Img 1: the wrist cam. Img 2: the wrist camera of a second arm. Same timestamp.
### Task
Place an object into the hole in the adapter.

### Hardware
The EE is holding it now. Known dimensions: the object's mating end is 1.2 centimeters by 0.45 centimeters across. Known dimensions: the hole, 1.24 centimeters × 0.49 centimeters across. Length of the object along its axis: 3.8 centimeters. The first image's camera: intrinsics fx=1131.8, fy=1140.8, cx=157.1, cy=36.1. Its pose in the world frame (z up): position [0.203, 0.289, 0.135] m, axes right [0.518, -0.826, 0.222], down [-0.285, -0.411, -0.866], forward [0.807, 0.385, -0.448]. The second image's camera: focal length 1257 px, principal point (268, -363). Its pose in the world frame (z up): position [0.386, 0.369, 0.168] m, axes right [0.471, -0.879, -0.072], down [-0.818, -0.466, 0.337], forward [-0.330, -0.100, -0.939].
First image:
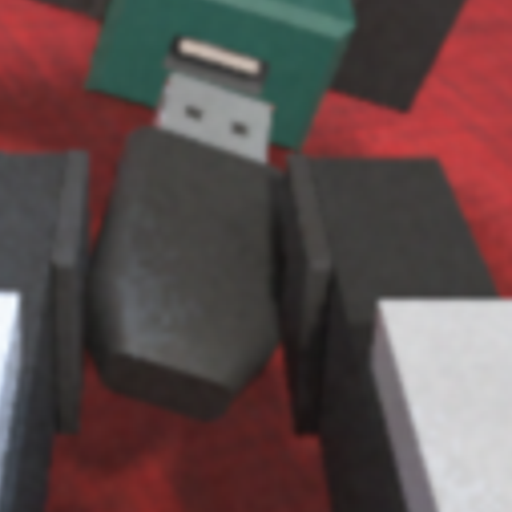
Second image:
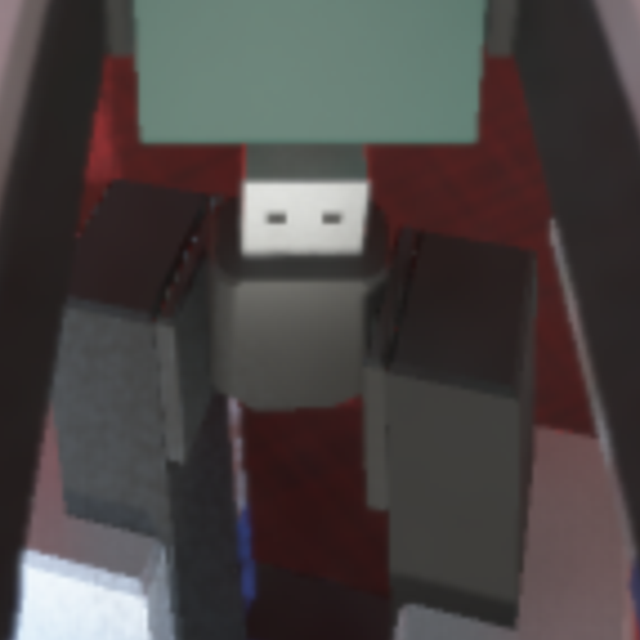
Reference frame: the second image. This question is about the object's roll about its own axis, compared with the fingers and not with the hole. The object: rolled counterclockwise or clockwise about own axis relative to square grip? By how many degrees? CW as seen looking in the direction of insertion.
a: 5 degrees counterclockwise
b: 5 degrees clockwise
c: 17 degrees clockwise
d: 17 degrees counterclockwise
c

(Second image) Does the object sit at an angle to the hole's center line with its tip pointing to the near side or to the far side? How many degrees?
Near side, 12 degrees

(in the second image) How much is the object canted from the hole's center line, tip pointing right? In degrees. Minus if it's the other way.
2

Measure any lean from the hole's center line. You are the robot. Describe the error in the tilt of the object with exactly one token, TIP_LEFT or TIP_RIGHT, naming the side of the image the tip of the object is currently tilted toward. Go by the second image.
TIP_RIGHT
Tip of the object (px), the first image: (215, 101)
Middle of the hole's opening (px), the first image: (217, 65)
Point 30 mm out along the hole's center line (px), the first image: (212, 208)
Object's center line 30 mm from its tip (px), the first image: (179, 311)
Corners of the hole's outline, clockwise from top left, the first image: (174, 33), (272, 63), (258, 97), (162, 67)
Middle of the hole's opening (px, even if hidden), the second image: (306, 82)
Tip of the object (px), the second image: (305, 160)
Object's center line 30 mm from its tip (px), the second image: (292, 337)
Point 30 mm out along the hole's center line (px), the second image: (303, 328)
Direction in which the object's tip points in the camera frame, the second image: [0.03, -0.85, -0.52]
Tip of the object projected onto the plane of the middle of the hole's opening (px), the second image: (306, 82)
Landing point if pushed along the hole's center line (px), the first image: (217, 65)
